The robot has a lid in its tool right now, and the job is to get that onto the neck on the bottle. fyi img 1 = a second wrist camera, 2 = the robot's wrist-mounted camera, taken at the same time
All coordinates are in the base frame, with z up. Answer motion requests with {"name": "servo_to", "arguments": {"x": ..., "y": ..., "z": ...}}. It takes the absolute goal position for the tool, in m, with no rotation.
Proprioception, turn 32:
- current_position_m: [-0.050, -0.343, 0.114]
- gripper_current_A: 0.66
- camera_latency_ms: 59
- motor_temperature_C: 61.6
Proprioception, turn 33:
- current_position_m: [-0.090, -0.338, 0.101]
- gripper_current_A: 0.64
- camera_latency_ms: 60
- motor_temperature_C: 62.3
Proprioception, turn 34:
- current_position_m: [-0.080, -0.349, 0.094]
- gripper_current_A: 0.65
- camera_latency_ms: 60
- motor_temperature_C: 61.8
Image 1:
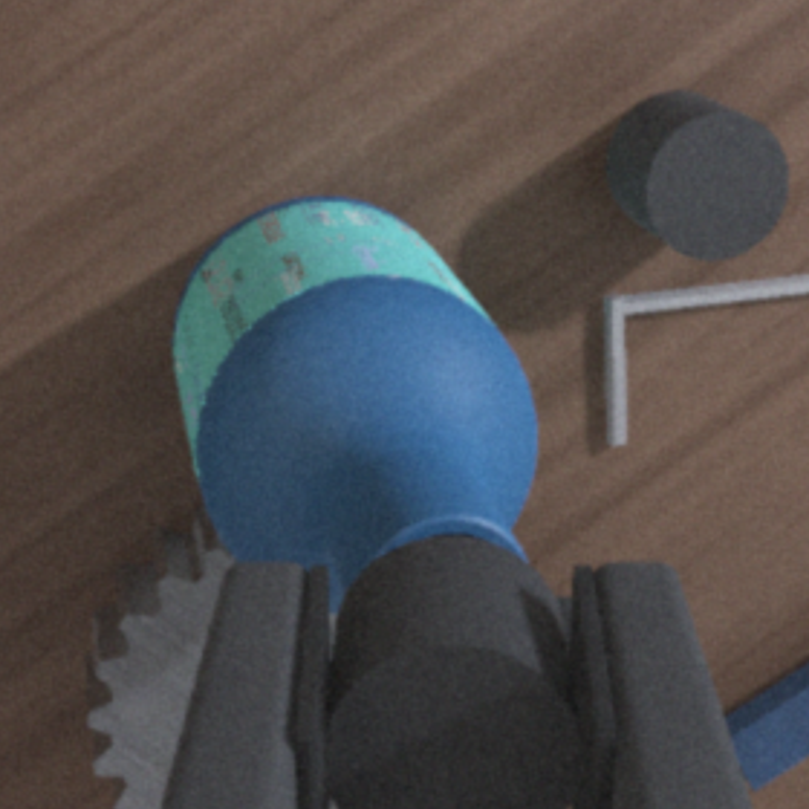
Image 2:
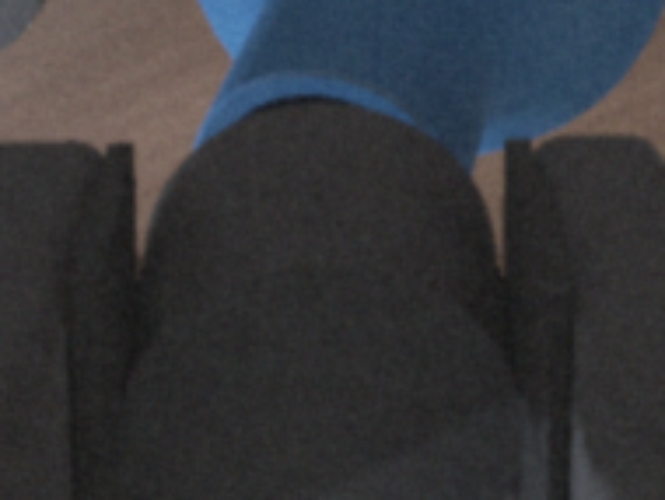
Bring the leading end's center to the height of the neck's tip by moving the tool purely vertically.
{"name": "servo_to", "arguments": {"x": -0.080, "y": -0.349, "z": 0.087}}

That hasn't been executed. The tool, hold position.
{"name": "servo_to", "arguments": {"x": -0.080, "y": -0.349, "z": 0.094}}

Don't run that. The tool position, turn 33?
[-0.090, -0.338, 0.101]
